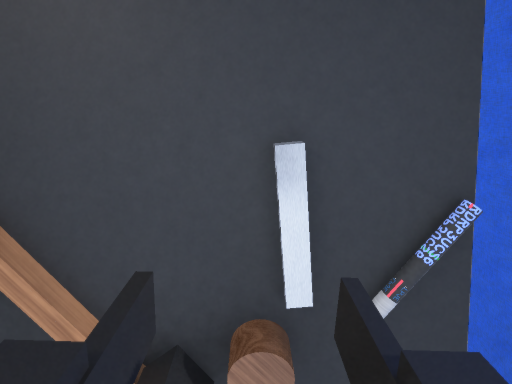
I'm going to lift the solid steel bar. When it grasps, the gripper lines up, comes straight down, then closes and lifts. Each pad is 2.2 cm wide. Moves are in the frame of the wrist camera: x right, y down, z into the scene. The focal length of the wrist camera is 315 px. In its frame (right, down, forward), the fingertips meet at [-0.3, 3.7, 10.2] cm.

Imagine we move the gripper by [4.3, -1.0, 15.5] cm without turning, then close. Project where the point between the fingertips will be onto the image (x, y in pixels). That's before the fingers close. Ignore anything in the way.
[304, 224]

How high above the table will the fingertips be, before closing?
0.5 cm

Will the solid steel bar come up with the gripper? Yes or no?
Yes

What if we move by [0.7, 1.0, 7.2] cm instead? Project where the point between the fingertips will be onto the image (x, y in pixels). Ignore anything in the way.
[263, 275]

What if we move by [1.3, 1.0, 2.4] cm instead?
[280, 308]

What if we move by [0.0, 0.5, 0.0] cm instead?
[246, 321]

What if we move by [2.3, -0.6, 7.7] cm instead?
[291, 246]

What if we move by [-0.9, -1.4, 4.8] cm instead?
[231, 239]

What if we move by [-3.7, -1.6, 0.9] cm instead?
[142, 250]

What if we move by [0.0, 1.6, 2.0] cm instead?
[248, 328]
